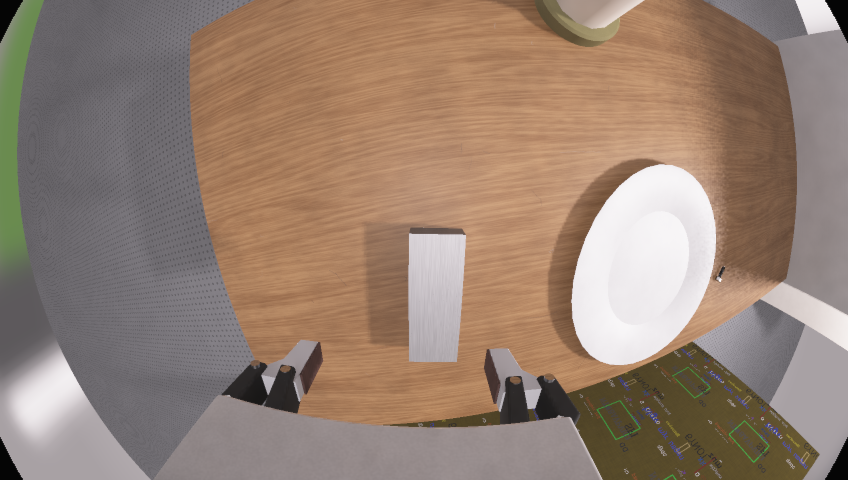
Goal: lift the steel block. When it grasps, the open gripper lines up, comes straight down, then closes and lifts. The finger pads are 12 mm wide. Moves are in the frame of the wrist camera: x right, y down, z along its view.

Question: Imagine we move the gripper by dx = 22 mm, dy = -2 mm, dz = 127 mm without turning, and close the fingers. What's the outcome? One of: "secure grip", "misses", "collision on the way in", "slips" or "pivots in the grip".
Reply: secure grip

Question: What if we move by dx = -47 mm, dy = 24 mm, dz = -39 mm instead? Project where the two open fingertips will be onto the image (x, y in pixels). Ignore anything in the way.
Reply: (210, 412) and (377, 449)

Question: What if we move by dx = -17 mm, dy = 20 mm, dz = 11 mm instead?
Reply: (303, 374) and (447, 385)

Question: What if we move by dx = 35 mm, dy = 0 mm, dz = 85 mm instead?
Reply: (404, 312) and (507, 313)

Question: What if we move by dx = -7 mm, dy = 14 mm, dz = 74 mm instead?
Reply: (346, 332) and (454, 337)
